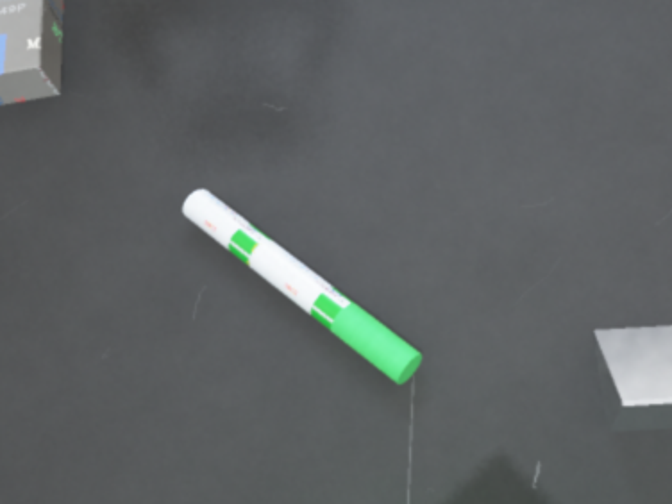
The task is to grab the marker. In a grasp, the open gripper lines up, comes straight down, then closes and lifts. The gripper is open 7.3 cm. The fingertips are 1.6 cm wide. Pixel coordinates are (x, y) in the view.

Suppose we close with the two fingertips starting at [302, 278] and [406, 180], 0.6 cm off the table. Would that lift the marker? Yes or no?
No
